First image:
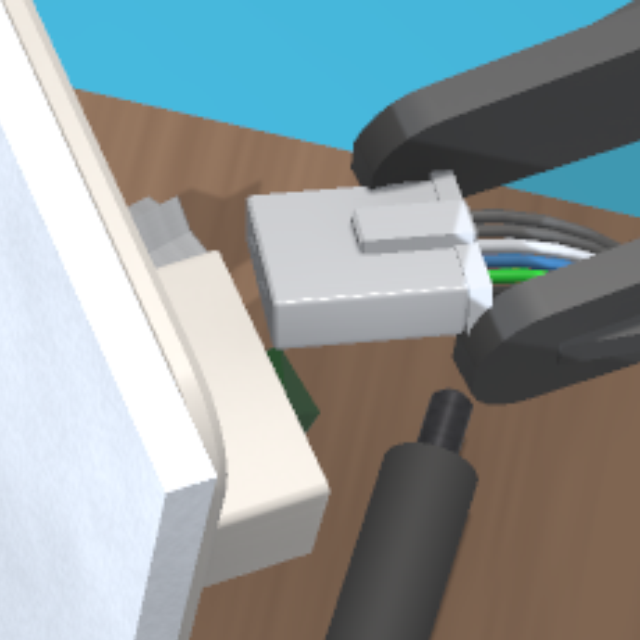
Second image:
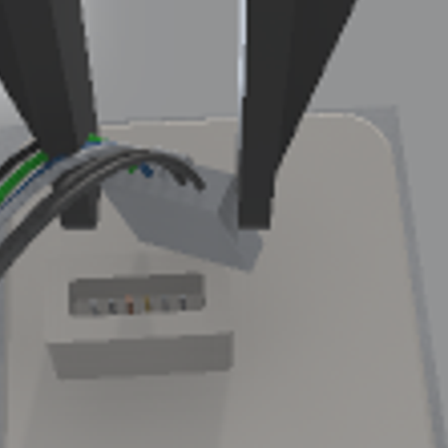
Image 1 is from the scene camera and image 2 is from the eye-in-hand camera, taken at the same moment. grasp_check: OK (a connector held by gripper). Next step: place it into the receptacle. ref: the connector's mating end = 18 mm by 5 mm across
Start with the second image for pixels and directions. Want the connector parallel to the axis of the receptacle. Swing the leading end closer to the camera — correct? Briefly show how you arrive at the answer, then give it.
Leading end at (200, 241)
10 mm back along its center line: (178, 207)
If it were straight, that would be at (199, 209)
The difference has a component of 5.1 px farther from the camera
At about 6.79 px/mm, that's 5.1 / 6.79 = 0.8 mm
Its tail end leans asin(0.8 / 10) = 5° that way, so its leading end points closer to the camera
=> No

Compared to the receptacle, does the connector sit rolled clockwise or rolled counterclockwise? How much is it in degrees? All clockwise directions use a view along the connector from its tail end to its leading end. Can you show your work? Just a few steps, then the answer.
Across its leading end, its midline runs from (193, 257) to (208, 226)
Matched to the receptacle, that would run from (201, 257) to (200, 226)
So it's rolled about 27° clockwise
=> Clockwise, 27°

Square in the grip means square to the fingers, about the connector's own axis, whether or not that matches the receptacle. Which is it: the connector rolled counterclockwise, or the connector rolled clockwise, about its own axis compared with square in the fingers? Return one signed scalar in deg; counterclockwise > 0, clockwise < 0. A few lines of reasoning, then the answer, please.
Across its leading end, its midline runs from (193, 257) to (208, 226)
Square in the fingers, that would run from (200, 257) to (200, 226)
So it's rolled about 24° clockwise
=> -24

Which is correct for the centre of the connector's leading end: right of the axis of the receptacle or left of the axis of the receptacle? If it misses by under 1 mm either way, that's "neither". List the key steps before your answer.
Leading end at (200, 241), receptacle at (136, 294)
Gap along the axis ≈ 2.6 mm
Pushed straight in, it lands at (201, 249)
Its miss has a component of 68.1 px right
Scale that way ≈ 7.19 px/mm
Offset = 68.1 / 7.19 = 9.5 mm
=> Right

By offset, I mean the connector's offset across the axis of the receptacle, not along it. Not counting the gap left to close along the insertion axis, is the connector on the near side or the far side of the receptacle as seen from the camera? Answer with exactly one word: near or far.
far

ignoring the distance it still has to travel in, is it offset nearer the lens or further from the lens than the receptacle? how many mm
further from the lens, 5.9 mm
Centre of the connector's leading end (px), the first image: (259, 271)
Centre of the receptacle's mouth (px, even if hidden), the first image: (263, 401)
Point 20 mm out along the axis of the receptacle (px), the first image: (469, 336)
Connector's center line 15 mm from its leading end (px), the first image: (429, 257)
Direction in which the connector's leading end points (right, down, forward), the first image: [-1.00, 0.08, 0.01]
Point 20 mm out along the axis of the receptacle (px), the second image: (126, 232)
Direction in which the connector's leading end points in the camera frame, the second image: [0.28, 0.48, 0.83]
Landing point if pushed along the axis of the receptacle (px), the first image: (231, 280)
